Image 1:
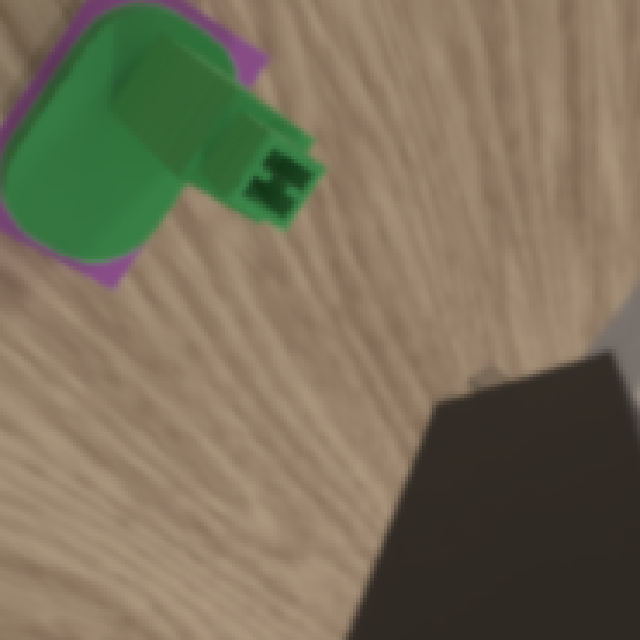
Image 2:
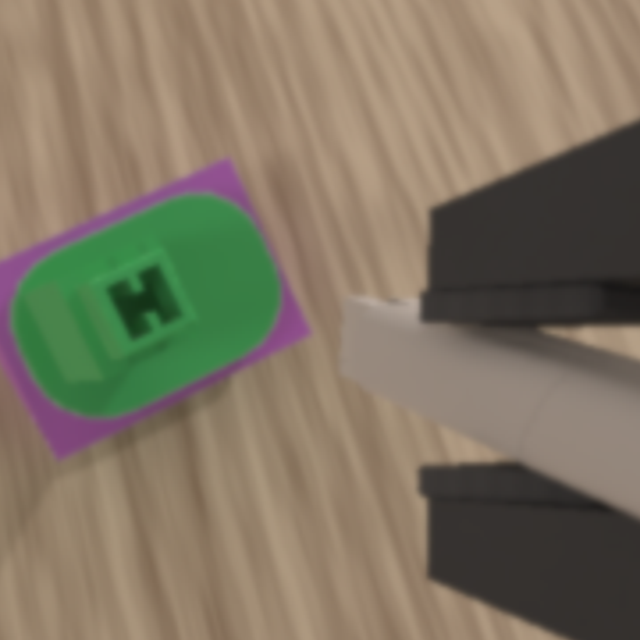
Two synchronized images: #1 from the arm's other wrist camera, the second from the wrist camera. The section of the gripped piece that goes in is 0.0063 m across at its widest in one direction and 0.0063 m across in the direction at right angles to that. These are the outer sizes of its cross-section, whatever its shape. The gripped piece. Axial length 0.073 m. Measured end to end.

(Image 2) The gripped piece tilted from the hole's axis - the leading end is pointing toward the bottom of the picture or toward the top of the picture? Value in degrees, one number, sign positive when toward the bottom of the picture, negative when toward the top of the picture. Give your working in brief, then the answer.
Leading end at (367, 332)
30 mm back along its center line: (540, 396)
If it were straight, that would be at (515, 316)
The difference has a component of 79.7 px toward the bottom of the picture
At about 15.25 px/mm, that's 79.7 / 15.25 = 5.2 mm
Its back end leans asin(5.2 / 30) = 10° that way, so its leading end points toward the top of the picture
So: -10
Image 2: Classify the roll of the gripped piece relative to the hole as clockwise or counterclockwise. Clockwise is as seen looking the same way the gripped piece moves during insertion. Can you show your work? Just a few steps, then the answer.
Across its leading end, its midline runs from (365, 356) to (368, 307)
Matched to the hole, that would run from (375, 354) to (358, 309)
So it's rolled about 27° clockwise
So: Clockwise
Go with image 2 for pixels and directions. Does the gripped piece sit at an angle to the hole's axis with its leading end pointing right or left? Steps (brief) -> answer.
Leading end at (367, 332)
30 mm back along its center line: (540, 396)
If it were straight, that would be at (515, 316)
The difference has a component of 28.4 px right
At about 13.93 px/mm, that's 28.4 / 13.93 = 2.0 mm
Its back end leans asin(2.0 / 30) = 4° that way, so its leading end points left
So: Left
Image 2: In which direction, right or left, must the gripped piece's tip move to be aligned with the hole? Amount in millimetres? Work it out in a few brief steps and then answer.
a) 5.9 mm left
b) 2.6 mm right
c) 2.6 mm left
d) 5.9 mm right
Leading end at (367, 332), hole at (145, 302)
Gap along the axis ≈ 66.2 mm
Pushed straight in, it lands at (192, 350)
Its miss has a component of 47.9 px right
Scale that way ≈ 8.11 px/mm
Offset = 47.9 / 8.11 = 5.9 mm
So: a
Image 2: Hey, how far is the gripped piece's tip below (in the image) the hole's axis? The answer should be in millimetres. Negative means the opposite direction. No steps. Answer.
5.8
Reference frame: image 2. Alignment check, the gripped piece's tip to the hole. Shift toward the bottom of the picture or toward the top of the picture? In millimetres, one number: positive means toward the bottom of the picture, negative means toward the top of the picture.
-5.8
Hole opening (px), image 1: (278, 184)
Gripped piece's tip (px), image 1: (469, 402)
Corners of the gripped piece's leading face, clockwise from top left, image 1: (440, 397), (479, 371), (499, 408), (460, 433)
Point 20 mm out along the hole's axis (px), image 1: (341, 237)
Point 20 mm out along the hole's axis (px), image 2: (179, 292)
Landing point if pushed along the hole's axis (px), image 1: (219, 173)
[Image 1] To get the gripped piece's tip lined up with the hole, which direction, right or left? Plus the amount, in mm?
7.8 mm right
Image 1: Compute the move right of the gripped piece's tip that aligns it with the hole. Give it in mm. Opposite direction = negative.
7.8
